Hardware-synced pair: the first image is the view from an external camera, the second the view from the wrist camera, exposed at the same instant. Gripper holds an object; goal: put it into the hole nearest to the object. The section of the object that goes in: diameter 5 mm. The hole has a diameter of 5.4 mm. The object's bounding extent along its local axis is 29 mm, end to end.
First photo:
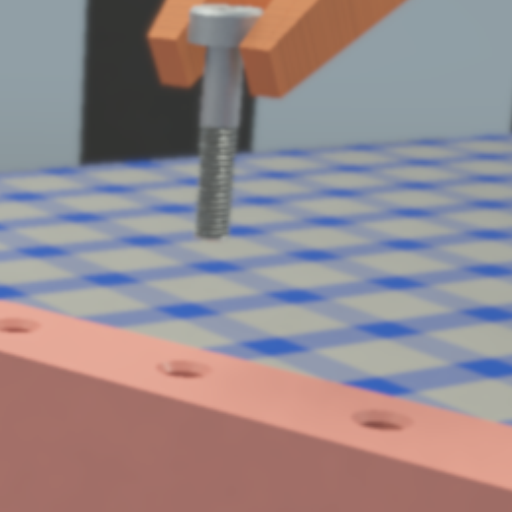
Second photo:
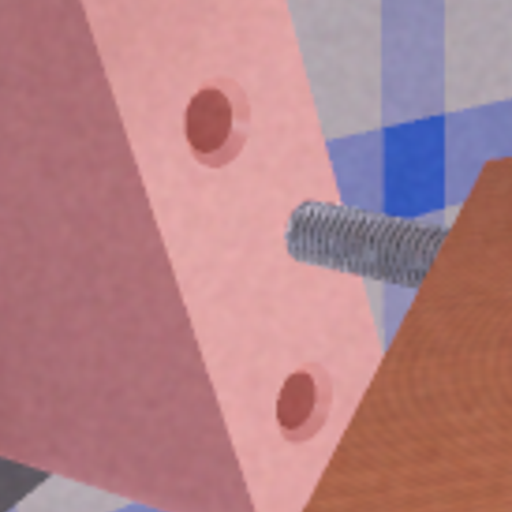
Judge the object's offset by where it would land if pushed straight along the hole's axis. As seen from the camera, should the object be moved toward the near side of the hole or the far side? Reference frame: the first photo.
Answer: near
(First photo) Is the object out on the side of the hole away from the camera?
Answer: Yes
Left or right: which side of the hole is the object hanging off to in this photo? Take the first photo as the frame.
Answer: right
